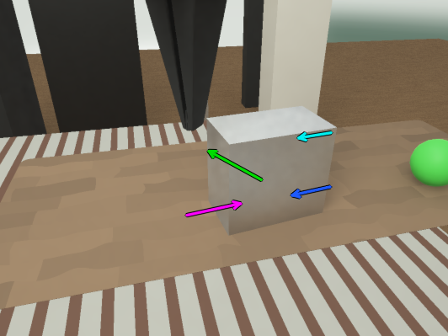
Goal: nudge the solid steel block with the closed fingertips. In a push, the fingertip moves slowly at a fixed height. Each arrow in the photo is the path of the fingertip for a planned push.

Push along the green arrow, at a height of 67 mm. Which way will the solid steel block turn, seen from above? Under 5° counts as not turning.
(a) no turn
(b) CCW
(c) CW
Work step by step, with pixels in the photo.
The push goes from (261, 179) to (208, 151).
In the photo, it goes mostly left.
The center of mass is at (267, 167). Projected to the push's height, it's at (268, 150).
The push's line passes below the center of mass.
Pushing left, below the center of mass, turns it clockwise.
Answer: c
